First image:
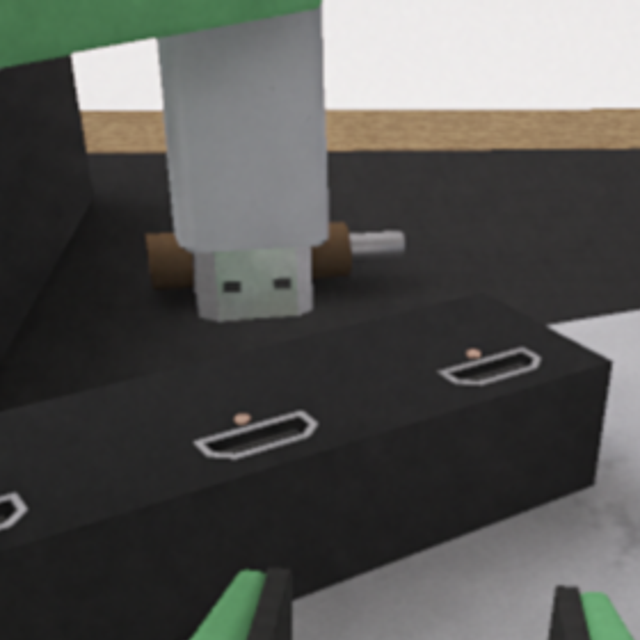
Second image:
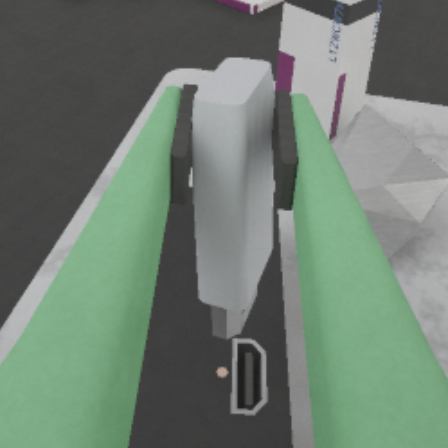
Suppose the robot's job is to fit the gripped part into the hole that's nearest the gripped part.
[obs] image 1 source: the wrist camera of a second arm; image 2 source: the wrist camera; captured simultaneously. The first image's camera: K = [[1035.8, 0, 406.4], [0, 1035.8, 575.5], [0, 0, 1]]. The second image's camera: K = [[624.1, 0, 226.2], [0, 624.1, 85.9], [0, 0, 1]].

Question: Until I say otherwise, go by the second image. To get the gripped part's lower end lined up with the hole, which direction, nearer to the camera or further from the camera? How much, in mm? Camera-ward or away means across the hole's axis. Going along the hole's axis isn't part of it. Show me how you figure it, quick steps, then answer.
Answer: The second image: tip at (237, 310), hole at (249, 374)
The first image: tip at (256, 314), hole at (260, 436)
Let g be the gap along the axis, d the offset away from the second image's camera, and s the offset to the right in the second image
s ≈ -3.4 mm
In the second image it looks 10.4 mm out along the axis: 0.59 g + 0.81 d + 0.02 s = 10.4
In the first image it looks 15.2 mm out along the axis: 0.88 g + 0.18 d - 0.45 s = 15.2
Solving: g = 15.1 mm, d = 1.9 mm
So: 1.9 mm nearer
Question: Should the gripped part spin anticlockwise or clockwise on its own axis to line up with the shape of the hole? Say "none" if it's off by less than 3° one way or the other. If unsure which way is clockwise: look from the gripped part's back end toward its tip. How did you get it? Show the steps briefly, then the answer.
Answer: Across its tip, its midline runs from (226, 307) to (249, 313)
Matched to the hole, that would run from (225, 310) to (249, 310)
So it's rolled about 18° clockwise
So: anticlockwise
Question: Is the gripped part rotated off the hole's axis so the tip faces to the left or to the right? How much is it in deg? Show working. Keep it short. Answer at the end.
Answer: Tip at (237, 310)
30 mm back along its center line: (235, 174)
If it were straight, that would be at (249, 180)
The difference has a component of 14.0 px to the left
At about 6.23 px/mm, that's 14.0 / 6.23 = 2.2 mm
Its back end leans asin(2.2 / 30) = 4° that way, so its tip points to the right
So: 4° right
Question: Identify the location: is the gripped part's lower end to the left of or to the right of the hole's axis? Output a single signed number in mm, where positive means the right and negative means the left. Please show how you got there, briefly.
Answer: Tip at (237, 310), hole at (249, 374)
Gap along the axis ≈ 15.2 mm
Pushed straight in, it lands at (232, 364)
Its miss has a component of 17.3 px to the left
Scale that way ≈ 5.17 px/mm
Offset = 17.3 / 5.17 = 3.3 mm
So: -3.3
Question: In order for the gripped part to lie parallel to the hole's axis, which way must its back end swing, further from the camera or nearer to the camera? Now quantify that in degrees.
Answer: 2° nearer
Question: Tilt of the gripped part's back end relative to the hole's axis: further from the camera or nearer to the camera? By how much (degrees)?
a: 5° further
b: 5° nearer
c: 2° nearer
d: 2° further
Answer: d
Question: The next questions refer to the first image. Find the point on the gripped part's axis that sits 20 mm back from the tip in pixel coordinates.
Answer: (246, 143)
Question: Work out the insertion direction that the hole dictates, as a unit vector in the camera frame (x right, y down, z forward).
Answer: [-0.02, 0.80, 0.60]
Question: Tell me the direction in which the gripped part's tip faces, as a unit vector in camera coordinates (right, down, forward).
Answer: [-0.02, 0.85, 0.53]
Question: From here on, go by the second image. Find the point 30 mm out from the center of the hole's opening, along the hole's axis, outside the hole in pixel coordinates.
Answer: (261, 260)
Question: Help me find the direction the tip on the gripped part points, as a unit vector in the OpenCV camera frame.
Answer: [0.02, 0.89, 0.45]
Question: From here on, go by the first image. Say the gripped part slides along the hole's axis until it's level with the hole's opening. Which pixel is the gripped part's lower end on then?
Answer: (263, 422)
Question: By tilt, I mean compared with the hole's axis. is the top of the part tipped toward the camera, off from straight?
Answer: no
